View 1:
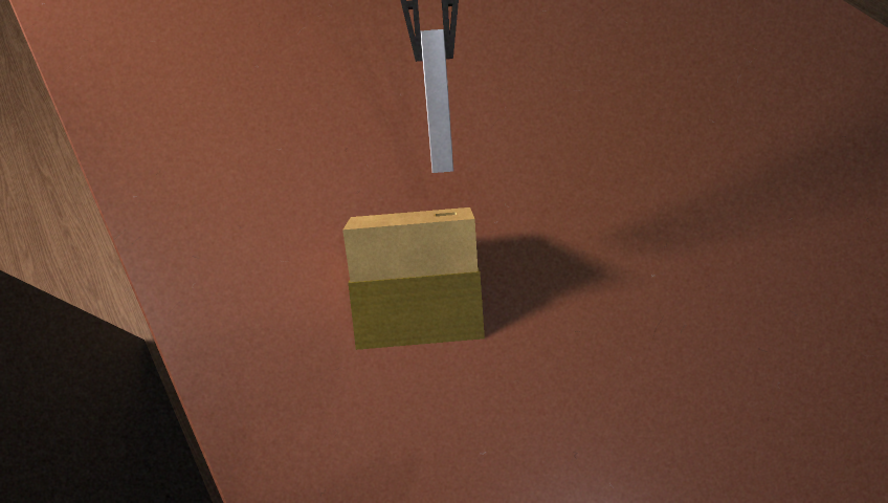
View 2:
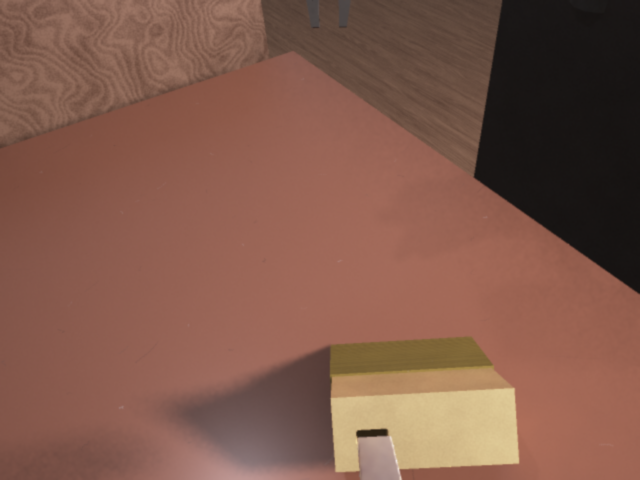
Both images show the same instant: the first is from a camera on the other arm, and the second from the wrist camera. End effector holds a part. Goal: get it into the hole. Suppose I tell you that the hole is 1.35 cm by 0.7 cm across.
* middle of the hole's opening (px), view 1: (445, 214)
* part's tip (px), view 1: (442, 171)
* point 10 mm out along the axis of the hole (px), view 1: (444, 198)
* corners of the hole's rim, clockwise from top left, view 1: (434, 213), (456, 212), (456, 214), (434, 216)
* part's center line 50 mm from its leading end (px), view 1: (435, 79)
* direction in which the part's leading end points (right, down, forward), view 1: [0.08, 0.95, 0.30]
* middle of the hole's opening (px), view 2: (372, 437)
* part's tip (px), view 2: (374, 444)
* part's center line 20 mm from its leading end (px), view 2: (378, 470)
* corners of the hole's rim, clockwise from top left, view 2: (355, 430), (388, 428), (389, 444), (356, 446)
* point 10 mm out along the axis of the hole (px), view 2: (374, 447)
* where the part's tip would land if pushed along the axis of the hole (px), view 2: (370, 418)
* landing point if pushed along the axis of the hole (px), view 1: (446, 217)

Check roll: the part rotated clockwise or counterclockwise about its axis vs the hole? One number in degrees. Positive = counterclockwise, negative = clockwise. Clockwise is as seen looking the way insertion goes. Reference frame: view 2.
0

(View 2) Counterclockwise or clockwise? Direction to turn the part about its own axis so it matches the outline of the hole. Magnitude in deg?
0 degrees

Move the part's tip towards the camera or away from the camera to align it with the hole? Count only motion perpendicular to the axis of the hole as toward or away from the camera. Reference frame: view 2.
away

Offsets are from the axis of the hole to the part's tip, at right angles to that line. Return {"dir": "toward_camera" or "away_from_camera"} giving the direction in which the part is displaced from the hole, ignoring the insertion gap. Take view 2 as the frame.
{"dir": "toward_camera"}
